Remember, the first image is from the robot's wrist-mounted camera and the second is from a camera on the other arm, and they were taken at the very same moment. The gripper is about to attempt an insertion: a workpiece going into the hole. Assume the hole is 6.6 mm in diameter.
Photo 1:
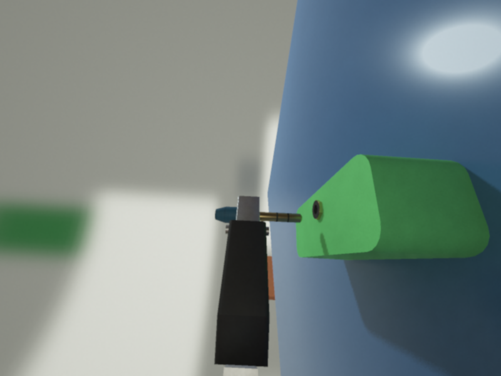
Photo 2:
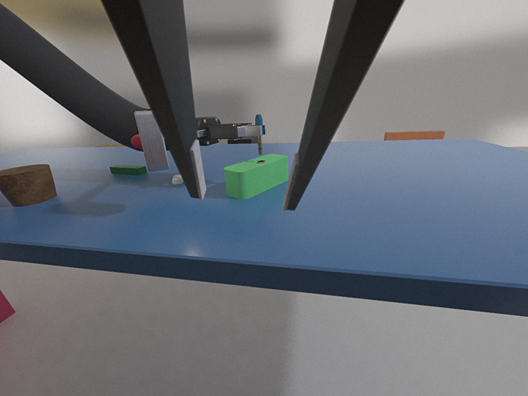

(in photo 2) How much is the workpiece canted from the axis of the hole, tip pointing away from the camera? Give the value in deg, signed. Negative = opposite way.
-1

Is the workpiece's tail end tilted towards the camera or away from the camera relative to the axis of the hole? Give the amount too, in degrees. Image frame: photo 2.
1° away

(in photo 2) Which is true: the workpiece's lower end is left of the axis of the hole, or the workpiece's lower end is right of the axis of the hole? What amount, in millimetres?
0.6 mm left

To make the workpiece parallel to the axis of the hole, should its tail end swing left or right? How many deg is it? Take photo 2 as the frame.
1° left

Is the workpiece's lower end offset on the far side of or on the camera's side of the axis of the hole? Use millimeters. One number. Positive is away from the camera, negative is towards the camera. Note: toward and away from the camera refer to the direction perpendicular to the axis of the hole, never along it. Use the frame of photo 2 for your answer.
7.3

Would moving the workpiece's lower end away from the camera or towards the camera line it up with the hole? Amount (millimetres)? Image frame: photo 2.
7.3 mm towards
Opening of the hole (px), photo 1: [315, 209]
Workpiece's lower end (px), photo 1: [301, 218]
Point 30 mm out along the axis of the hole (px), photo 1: [271, 206]
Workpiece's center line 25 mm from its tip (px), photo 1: [265, 216]
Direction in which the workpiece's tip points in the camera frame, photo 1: [1.00, 0.05, 0.00]
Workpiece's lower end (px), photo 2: [260, 154]
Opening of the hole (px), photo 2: [261, 161]
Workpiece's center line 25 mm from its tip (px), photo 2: [259, 138]
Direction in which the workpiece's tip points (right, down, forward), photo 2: [0.04, 0.93, 0.37]
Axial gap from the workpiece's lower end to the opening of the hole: 8.5 mm
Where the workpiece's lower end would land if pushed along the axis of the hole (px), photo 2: [260, 160]
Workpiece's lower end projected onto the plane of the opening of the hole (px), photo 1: [313, 219]

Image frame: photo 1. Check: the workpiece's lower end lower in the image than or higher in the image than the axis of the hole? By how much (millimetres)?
6.5 mm lower
